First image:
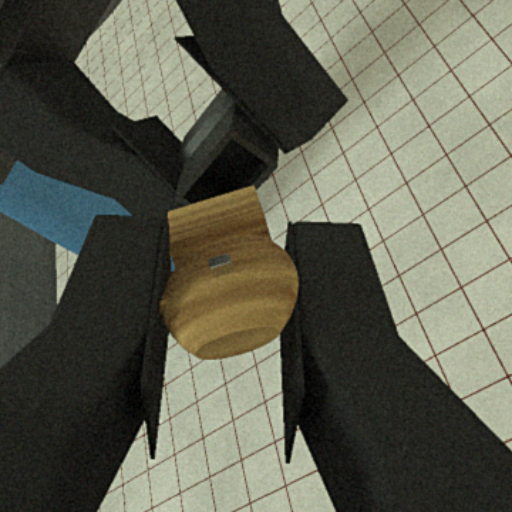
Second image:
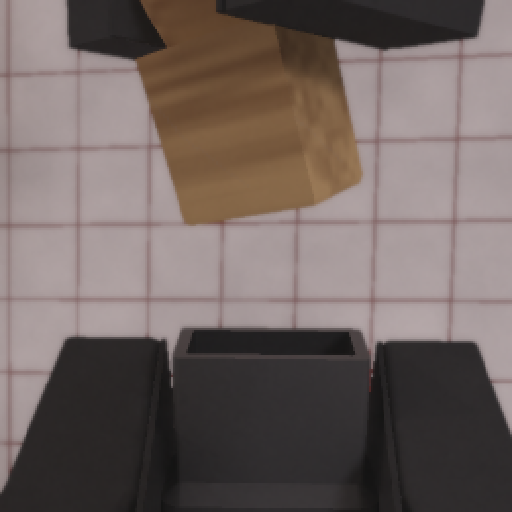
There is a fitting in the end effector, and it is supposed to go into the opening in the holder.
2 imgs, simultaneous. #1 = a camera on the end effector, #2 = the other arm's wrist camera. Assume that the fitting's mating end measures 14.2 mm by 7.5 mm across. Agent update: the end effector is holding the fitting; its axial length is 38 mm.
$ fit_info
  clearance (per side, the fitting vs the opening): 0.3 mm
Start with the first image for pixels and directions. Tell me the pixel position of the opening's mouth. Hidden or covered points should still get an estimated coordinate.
(224, 182)
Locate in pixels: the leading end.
(217, 218)
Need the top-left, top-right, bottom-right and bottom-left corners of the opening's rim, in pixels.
(232, 138), (269, 165), (218, 221), (182, 197)
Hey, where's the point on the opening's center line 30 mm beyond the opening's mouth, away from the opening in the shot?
(206, 290)
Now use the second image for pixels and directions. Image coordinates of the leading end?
(272, 205)
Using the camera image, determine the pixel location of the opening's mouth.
(271, 342)
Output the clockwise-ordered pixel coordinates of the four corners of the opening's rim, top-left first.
(194, 329), (348, 331), (356, 355), (186, 353)
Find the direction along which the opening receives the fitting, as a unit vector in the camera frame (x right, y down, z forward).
[-0.01, 0.91, 0.41]
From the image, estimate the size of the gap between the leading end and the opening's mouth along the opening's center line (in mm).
12.0
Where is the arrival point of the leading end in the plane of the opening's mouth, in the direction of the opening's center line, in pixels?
(271, 342)
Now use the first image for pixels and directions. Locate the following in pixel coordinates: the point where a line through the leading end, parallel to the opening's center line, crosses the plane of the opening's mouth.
(223, 181)
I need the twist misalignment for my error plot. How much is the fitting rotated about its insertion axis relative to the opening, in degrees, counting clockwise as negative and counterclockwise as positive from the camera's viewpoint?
-36°
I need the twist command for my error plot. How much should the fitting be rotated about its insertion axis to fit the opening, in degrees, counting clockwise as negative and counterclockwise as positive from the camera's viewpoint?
36°
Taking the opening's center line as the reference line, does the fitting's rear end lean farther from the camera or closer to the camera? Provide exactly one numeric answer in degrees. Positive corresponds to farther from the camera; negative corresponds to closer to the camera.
-14
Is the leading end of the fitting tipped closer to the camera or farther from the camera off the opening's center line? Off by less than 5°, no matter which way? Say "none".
Farther
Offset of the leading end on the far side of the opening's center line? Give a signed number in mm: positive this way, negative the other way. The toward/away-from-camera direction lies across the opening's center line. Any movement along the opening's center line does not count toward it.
-0.1
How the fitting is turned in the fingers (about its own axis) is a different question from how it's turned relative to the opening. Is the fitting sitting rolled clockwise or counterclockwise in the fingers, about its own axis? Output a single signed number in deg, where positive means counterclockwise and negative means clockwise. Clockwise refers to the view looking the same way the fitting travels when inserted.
18
